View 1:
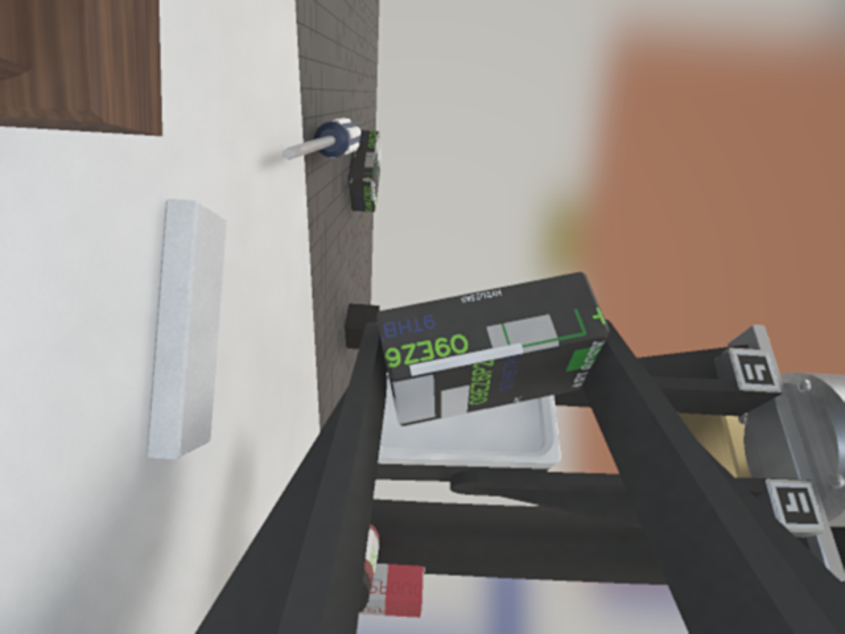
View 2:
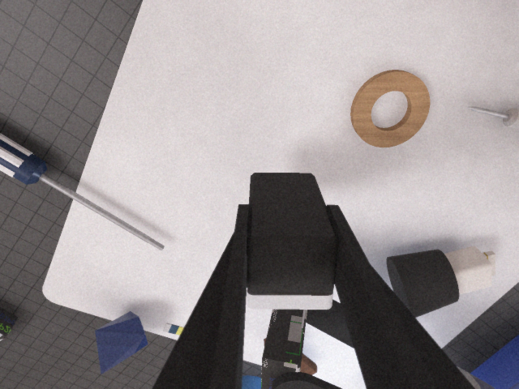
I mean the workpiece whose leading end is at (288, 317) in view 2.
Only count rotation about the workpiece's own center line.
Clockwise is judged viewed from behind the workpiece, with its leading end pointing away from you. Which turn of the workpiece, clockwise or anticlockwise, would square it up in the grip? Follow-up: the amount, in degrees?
12° clockwise

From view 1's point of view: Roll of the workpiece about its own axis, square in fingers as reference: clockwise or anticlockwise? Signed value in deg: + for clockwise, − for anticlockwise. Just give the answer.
-12

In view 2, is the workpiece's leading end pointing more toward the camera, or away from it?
Toward
